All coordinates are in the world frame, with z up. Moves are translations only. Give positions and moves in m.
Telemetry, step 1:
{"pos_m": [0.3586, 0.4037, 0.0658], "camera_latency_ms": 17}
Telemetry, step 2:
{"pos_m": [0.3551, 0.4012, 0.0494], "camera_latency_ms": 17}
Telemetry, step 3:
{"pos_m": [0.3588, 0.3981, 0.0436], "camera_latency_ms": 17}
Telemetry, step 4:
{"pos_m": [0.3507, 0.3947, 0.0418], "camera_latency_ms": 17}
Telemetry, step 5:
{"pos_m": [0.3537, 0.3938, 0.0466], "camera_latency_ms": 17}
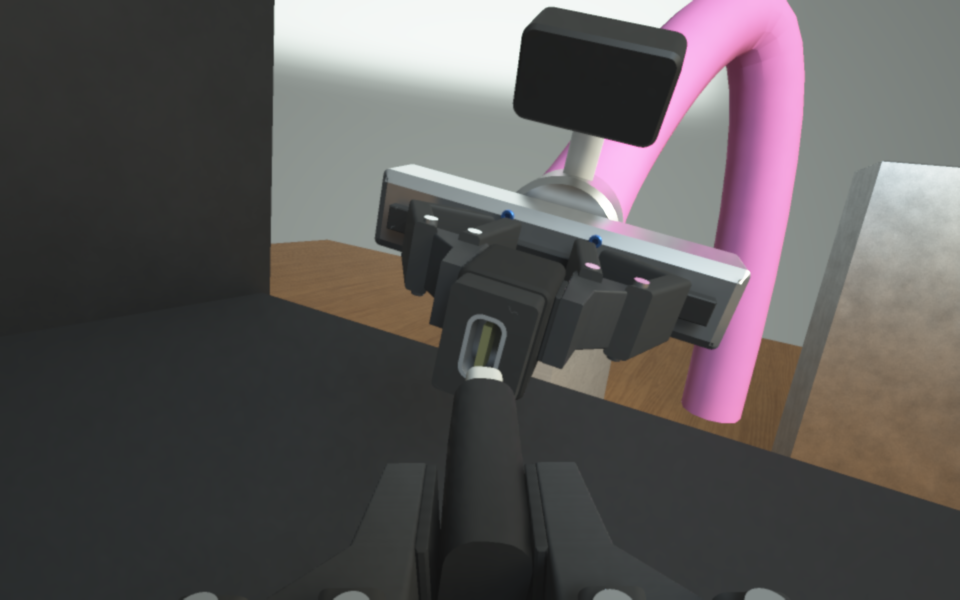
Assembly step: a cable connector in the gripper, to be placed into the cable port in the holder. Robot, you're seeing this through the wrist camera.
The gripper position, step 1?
[0.3586, 0.4037, 0.0658]
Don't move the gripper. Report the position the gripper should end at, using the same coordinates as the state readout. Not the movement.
[0.3537, 0.3938, 0.0466]
